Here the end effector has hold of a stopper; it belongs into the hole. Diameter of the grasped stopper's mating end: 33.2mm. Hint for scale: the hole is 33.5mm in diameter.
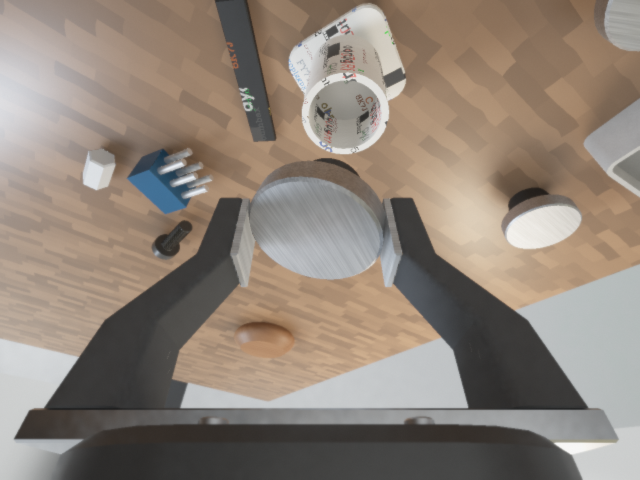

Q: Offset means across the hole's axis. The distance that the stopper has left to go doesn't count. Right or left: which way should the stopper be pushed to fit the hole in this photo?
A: It should be pushed to the right.

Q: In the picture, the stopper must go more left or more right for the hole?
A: More right

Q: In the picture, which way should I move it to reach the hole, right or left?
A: right

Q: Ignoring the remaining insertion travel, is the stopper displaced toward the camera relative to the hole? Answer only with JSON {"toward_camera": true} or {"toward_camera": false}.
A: {"toward_camera": false}

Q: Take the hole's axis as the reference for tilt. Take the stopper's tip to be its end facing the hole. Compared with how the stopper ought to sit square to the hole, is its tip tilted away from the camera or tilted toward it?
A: Away from the camera

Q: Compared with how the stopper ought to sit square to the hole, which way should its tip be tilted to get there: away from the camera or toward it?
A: Toward it

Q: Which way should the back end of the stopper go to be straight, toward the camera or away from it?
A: Away from the camera, by 4°.

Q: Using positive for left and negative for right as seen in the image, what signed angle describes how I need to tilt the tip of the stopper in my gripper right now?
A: 10°
